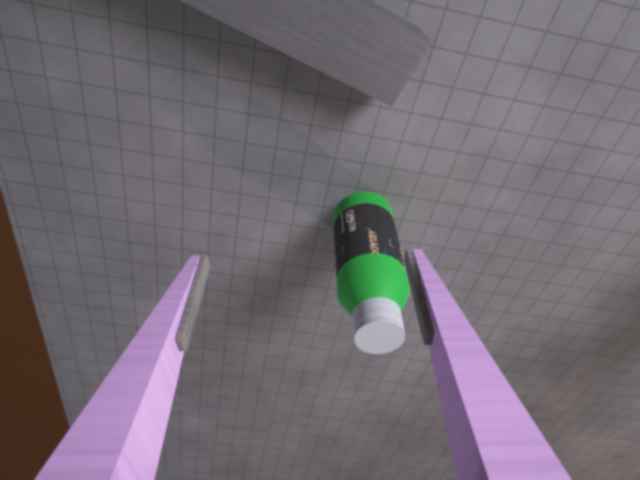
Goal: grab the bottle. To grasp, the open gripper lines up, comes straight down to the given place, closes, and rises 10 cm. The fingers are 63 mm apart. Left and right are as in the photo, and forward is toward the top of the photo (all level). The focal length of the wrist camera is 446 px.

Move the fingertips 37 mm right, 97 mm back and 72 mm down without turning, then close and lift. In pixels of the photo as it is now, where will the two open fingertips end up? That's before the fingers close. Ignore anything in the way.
[320, 304] and [428, 301]

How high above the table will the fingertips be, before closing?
93 mm

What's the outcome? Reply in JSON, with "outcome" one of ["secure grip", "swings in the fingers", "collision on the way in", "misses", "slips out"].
{"outcome": "secure grip"}

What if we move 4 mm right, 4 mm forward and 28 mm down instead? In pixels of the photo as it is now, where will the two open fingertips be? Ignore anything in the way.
[232, 202] and [405, 197]

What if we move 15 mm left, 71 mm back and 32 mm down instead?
[212, 328] and [345, 325]

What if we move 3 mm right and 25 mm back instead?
[227, 313] and [404, 308]

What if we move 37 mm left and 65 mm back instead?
[143, 380] and [295, 376]

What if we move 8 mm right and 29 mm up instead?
[219, 330] and [452, 324]

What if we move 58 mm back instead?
[231, 368] and [387, 364]

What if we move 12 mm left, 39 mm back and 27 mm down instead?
[206, 288] and [355, 284]

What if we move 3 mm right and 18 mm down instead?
[227, 227] and [405, 222]
